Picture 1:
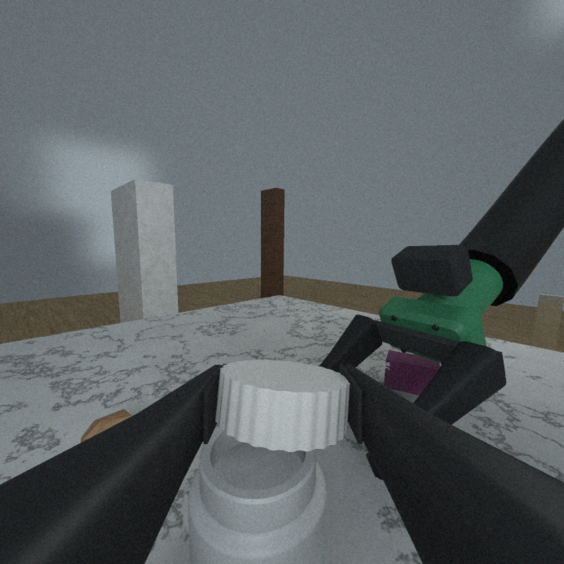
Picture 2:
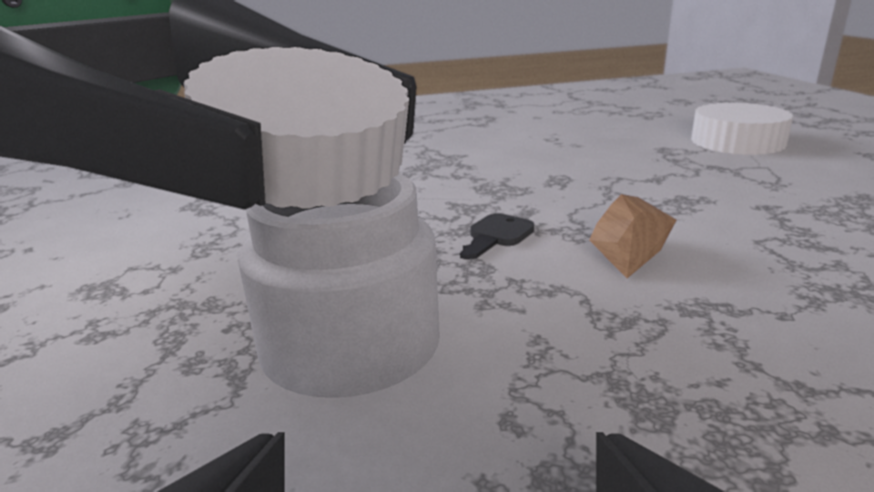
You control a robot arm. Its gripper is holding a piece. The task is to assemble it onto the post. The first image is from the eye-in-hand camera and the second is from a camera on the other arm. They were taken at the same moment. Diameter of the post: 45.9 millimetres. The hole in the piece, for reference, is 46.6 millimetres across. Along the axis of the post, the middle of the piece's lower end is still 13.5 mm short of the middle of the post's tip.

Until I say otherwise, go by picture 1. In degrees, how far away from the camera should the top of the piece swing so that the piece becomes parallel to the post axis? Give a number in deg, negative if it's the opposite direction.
-14

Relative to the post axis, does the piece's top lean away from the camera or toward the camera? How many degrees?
Away, 14°

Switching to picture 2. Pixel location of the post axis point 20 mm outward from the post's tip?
(323, 118)

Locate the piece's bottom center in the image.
(301, 151)

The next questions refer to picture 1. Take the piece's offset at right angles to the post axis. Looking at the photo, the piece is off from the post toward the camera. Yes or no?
Yes

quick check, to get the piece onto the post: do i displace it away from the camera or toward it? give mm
away from the camera, 1 mm

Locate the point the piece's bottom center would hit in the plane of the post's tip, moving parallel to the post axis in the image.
(280, 448)

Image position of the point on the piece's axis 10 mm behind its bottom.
(283, 391)

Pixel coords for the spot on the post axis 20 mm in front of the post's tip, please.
(258, 401)

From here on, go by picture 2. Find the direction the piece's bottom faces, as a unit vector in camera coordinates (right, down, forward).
[-0.13, 0.79, 0.60]

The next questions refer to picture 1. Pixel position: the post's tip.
(258, 447)

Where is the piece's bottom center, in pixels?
(280, 417)

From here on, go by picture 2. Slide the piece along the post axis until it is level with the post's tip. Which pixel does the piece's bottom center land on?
(308, 202)

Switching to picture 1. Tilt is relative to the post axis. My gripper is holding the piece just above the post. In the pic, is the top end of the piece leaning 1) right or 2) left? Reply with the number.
1

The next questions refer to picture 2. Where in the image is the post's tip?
(332, 191)

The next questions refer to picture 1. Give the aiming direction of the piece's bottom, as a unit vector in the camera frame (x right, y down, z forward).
[-0.09, 0.99, -0.10]

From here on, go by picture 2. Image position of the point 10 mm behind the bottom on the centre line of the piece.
(301, 114)
